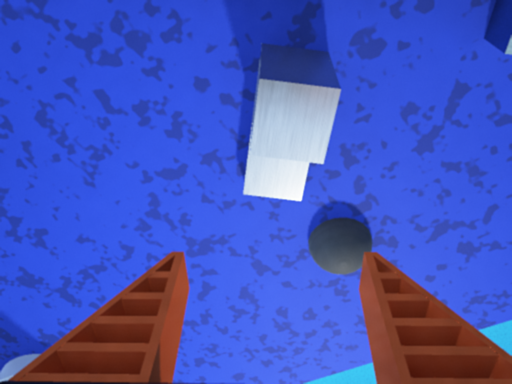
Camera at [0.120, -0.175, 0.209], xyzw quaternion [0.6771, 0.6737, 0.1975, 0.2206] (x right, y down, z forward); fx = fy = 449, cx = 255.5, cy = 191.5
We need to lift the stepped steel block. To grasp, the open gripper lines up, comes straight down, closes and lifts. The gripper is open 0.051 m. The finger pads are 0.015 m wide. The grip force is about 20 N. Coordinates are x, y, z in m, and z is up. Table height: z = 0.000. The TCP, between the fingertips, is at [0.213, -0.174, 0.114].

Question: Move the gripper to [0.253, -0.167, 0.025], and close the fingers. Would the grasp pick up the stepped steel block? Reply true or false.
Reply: false

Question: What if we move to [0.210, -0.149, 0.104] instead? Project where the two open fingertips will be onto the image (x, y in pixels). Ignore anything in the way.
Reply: [271, 242] and [439, 243]
